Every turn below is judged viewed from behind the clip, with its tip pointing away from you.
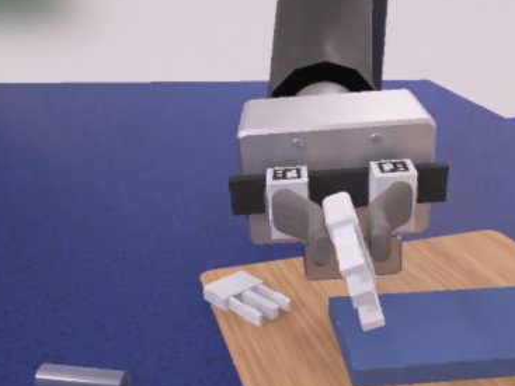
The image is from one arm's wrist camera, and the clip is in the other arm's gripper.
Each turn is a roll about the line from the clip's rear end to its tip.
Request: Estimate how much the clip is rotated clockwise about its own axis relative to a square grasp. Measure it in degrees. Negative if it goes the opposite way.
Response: 17
